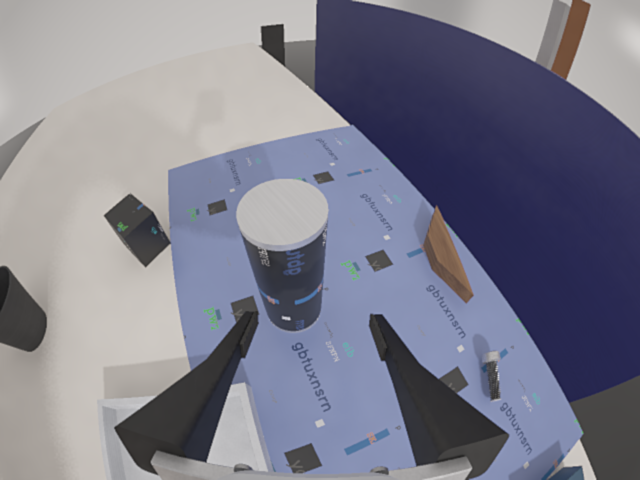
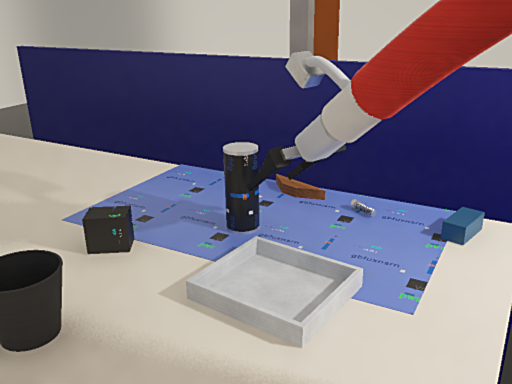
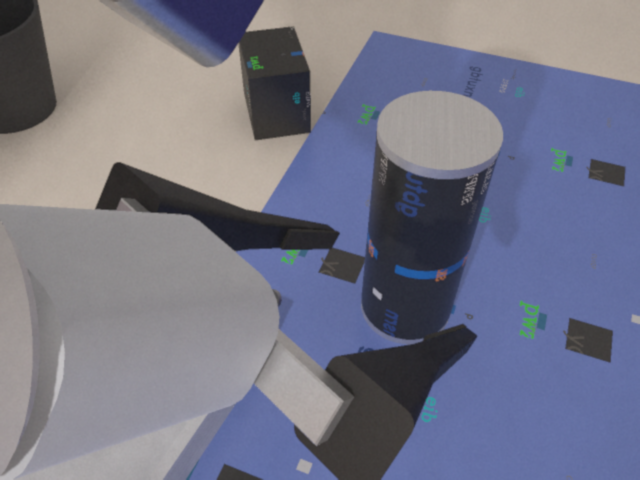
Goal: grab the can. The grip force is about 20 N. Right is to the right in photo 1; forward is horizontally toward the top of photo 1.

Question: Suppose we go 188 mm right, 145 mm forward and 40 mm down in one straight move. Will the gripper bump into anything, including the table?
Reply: Yes
